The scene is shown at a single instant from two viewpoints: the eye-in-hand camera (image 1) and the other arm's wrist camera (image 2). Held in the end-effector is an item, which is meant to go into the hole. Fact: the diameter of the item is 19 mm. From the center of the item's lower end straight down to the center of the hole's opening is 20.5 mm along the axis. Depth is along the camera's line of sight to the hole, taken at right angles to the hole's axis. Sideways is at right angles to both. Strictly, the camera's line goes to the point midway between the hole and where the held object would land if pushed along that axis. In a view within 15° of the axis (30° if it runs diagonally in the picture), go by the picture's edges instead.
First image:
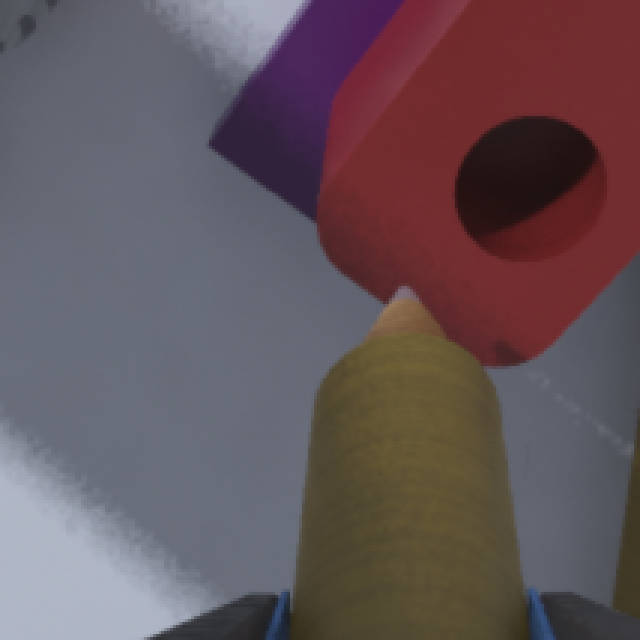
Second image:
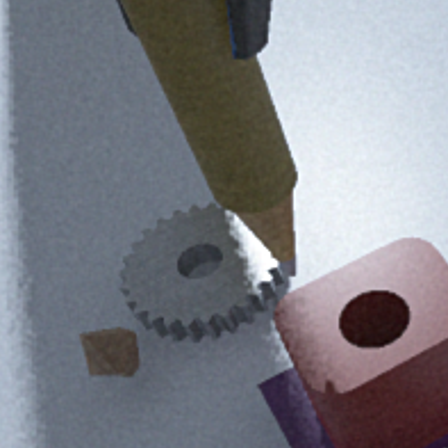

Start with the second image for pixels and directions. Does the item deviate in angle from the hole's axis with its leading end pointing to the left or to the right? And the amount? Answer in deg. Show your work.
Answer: Leading end at [293, 274]
50 mm back along its center line: [233, 128]
If it were straight, that would be at [233, 128]
The difference has a component of 0.0 px to the left
At about 4.97 px/mm, that's 0.0 / 4.97 = 0.0 mm
Its tail end leans asin(0.0 / 50) = 0° that way
Answer: 0°
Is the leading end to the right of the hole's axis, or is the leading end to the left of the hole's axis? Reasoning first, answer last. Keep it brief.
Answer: Leading end at [293, 274], hole at [374, 318]
Gap along the axis ≈ 20.5 mm
Pushed straight in, it lands at [311, 320]
Its miss has a component of 59.5 px to the left
Scale that way ≈ 3.79 px/mm
Offset = 59.5 / 3.79 = 15.7 mm
Answer: Left
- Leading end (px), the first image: [404, 293]
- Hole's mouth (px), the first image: [530, 190]
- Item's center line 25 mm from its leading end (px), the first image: [405, 382]
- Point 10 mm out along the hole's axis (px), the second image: [367, 297]
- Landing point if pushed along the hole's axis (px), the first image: [404, 235]
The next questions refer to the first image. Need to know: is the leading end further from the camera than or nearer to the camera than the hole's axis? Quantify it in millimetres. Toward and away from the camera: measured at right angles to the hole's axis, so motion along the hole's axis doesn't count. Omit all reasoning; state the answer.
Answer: Further, 3.4 mm
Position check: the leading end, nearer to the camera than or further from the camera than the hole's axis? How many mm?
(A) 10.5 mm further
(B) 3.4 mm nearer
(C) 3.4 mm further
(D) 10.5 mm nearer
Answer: C
